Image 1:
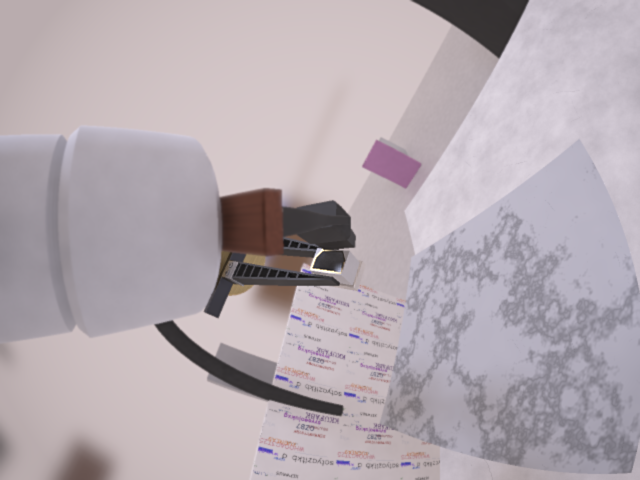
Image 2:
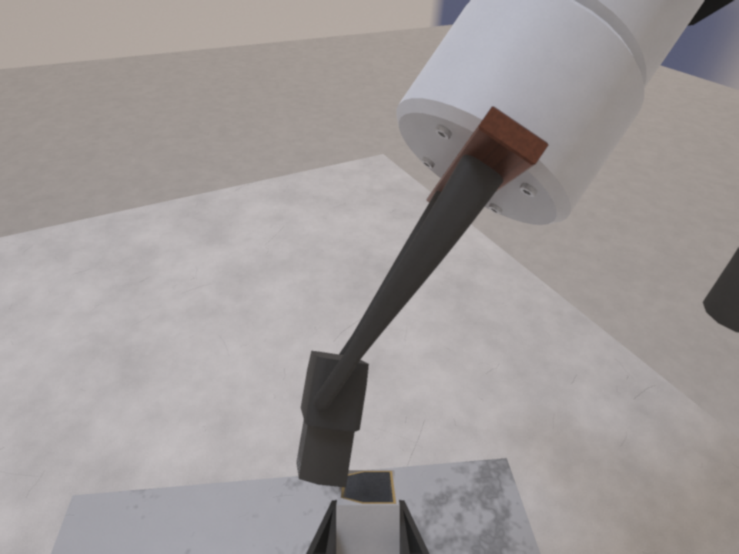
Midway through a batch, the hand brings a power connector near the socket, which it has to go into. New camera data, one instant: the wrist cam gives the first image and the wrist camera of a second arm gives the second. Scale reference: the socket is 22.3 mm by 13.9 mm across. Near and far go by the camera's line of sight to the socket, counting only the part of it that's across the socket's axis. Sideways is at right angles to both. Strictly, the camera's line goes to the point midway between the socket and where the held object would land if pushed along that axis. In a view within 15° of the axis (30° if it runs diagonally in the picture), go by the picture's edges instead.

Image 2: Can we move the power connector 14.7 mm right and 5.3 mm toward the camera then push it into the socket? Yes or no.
No. Tilt the power connector's rear end 9° left and 4° toward the camera, pivoting on its tip. Roll it 11° clockwise, as seen from its rear end. Then make that move, and slide it straight in.

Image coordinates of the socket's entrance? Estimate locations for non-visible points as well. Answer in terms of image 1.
[328, 260]

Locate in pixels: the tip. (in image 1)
[340, 239]

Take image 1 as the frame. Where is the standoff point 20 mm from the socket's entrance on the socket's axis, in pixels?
[312, 245]

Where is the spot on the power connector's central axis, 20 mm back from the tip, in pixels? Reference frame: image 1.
[326, 227]

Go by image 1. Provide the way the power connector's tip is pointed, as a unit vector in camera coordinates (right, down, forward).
[0.48, 0.35, 0.80]

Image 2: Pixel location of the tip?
[319, 473]

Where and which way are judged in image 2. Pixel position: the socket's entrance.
[368, 486]

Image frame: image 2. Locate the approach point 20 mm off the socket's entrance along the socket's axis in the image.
[368, 417]

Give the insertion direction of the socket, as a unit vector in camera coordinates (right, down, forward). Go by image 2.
[0.00, 1.00, -0.04]

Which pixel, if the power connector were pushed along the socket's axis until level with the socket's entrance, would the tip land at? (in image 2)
[319, 480]

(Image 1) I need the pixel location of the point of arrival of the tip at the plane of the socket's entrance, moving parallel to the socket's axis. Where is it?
[341, 241]

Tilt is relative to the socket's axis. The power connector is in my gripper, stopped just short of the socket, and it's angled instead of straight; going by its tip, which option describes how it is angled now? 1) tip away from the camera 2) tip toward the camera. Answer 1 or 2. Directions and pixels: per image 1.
1
